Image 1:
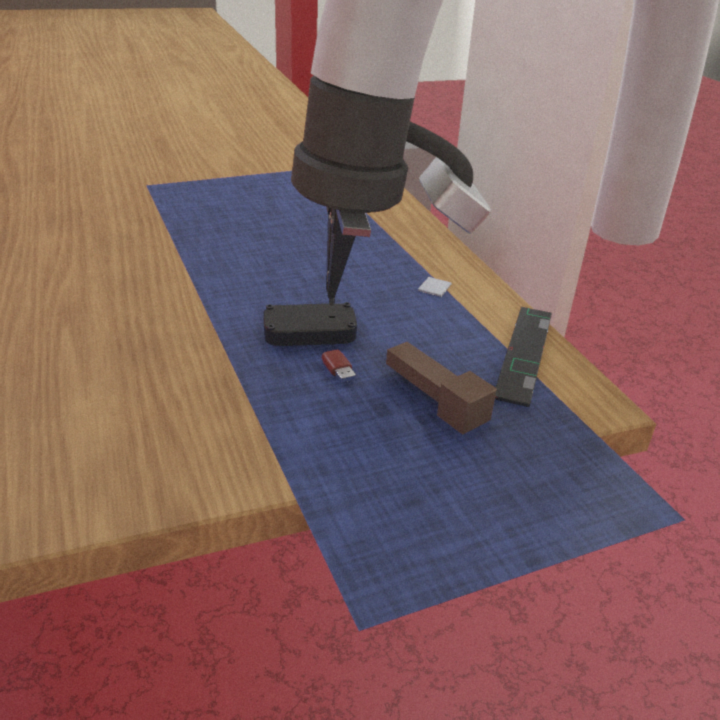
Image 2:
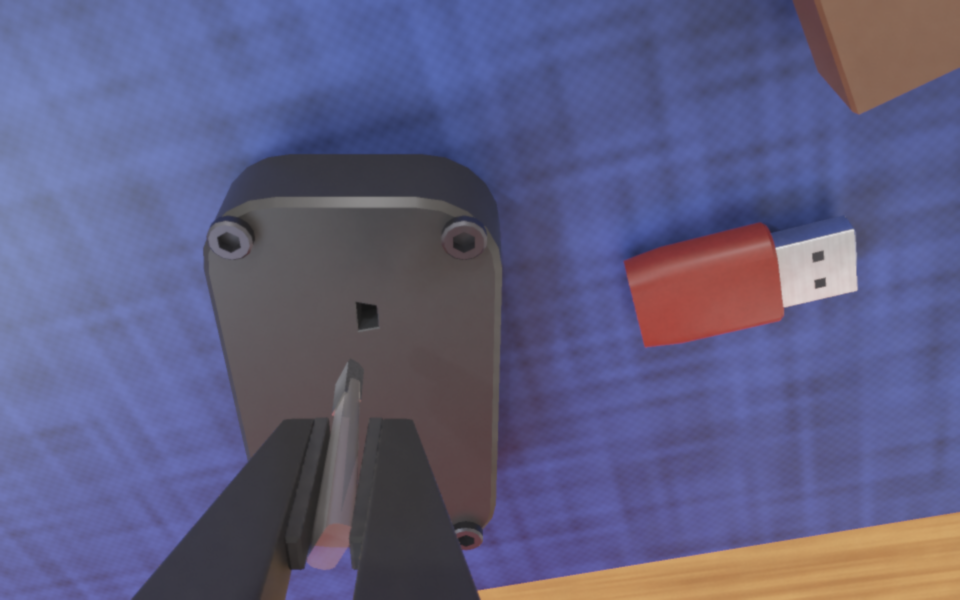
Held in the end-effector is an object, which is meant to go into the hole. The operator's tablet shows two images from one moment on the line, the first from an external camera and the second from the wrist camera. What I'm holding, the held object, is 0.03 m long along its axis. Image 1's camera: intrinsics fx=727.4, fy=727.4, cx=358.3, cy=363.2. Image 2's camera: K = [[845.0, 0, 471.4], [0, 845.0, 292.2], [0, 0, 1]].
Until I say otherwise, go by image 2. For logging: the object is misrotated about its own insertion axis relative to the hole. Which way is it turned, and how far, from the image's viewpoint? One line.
clockwise 26.4 degrees
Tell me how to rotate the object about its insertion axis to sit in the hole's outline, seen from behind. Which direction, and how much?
Counterclockwise, 26.4 degrees
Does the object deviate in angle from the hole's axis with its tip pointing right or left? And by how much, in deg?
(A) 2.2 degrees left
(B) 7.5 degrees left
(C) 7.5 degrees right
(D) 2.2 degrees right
A
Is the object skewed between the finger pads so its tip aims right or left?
left
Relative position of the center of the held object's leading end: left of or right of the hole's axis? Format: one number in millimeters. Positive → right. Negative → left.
-1.1
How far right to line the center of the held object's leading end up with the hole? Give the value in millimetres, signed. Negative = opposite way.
1.1
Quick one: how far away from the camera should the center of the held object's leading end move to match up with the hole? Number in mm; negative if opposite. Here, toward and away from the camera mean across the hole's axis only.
-0.7
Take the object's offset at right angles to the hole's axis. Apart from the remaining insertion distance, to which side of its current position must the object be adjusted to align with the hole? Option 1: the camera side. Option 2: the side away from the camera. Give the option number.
1
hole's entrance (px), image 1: [332, 316]
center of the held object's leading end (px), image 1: [331, 305]
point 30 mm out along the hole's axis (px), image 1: [332, 285]
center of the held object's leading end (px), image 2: [351, 366]
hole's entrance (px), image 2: [367, 316]
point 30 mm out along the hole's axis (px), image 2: [342, 468]
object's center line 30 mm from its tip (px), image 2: [331, 543]
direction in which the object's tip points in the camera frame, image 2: [-0.04, -0.60, 0.80]
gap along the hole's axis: 10.6 mm
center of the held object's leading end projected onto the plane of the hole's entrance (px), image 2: [359, 319]
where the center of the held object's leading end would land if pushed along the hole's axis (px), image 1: [331, 316]
